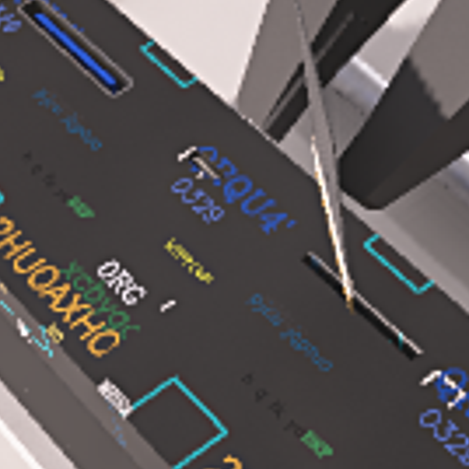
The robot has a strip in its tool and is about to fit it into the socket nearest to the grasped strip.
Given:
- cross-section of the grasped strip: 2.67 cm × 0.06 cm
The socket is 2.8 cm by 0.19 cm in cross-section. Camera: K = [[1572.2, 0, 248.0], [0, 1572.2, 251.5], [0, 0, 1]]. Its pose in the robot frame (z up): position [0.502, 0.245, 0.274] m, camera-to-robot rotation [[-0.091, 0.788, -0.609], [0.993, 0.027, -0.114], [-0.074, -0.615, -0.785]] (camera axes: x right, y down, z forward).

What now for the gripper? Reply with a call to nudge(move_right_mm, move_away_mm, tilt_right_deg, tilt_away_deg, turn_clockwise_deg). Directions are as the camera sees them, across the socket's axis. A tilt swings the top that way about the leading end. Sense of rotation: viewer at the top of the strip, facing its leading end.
nudge(3.5, 5.5, 2, 3, -30)

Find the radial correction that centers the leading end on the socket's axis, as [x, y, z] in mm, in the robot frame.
[-5.8, 3.0, 0.0]

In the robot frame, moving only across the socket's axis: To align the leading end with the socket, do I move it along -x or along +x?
-x

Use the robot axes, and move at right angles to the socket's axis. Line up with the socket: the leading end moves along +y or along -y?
+y

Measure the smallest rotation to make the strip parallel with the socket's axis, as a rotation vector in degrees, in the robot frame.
[-2, -3, 0]

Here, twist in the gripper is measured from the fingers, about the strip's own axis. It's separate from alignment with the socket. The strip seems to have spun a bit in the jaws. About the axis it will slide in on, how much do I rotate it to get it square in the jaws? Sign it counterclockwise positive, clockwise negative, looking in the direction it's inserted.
31°

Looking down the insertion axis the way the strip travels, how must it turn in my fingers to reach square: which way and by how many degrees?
Counterclockwise, 31 degrees
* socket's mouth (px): [359, 304]
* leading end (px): [335, 241]
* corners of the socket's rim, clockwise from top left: [301, 258], [309, 252], [420, 353], [411, 359]
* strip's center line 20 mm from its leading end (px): [325, 161]
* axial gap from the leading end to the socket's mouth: 24.2 mm
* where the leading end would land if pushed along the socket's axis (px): [339, 332]
